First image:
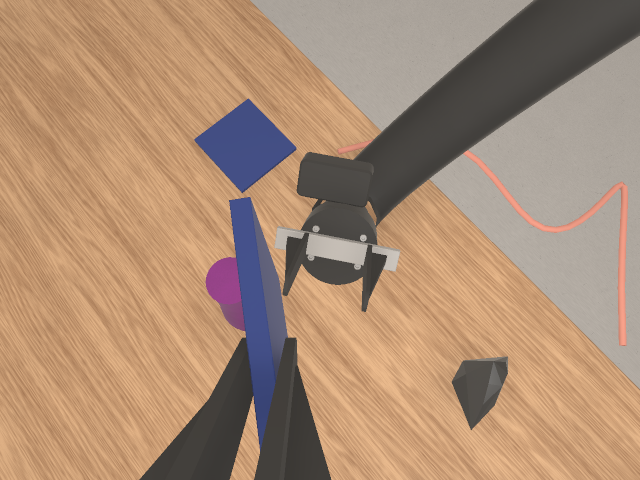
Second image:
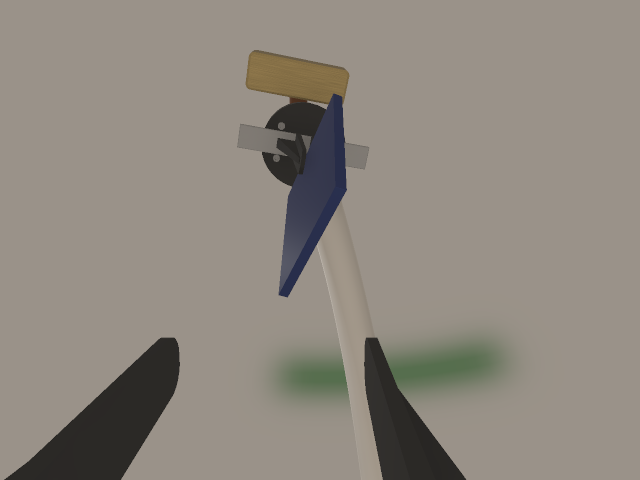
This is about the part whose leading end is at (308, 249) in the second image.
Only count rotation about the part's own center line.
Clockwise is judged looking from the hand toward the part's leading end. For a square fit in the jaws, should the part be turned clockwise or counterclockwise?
Clockwise
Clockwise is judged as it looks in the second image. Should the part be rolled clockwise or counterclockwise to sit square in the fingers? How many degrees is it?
Counterclockwise, 10°
